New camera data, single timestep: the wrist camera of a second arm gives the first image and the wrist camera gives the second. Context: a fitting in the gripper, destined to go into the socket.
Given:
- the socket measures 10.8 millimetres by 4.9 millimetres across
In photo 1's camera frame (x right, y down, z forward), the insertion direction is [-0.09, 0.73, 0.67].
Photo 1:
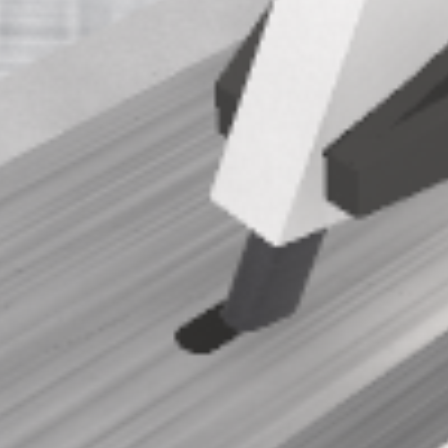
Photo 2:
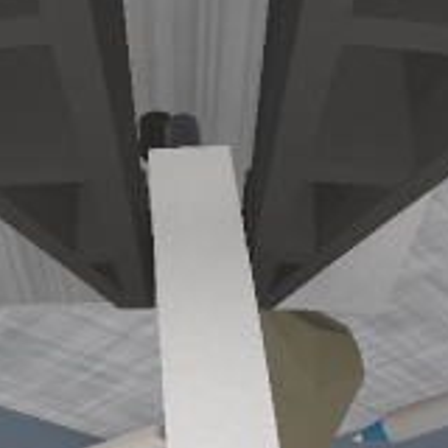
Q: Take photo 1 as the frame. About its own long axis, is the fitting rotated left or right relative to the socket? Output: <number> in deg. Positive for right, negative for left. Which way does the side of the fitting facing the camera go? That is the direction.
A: 1
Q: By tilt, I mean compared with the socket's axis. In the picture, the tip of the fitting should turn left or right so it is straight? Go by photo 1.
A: right
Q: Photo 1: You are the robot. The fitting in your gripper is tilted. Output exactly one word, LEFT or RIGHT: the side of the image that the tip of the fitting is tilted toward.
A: LEFT
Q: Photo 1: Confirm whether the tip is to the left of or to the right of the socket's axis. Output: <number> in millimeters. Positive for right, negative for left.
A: 3.9
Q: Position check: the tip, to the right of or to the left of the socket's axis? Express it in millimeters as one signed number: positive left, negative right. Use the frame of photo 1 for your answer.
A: -3.9
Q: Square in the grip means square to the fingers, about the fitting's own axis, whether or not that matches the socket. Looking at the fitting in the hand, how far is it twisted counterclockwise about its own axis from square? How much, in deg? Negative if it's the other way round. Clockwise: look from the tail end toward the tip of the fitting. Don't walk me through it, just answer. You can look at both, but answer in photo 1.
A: 0
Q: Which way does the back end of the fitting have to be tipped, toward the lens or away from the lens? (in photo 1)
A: Toward the lens
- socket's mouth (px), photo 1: x=218, y=325
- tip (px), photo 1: x=259, y=312
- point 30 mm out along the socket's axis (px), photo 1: x=245, y=87
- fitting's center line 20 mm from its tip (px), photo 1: x=317, y=149
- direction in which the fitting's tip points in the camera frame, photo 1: [-0.27, 0.78, 0.57]
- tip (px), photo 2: x=182, y=143
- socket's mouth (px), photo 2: x=157, y=138
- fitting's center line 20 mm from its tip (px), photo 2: x=193, y=238
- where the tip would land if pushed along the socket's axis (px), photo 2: x=182, y=128
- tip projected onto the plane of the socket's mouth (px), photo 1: x=256, y=333
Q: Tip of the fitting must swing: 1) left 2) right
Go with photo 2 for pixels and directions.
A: 2
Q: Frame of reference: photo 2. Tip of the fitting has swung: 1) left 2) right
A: 1
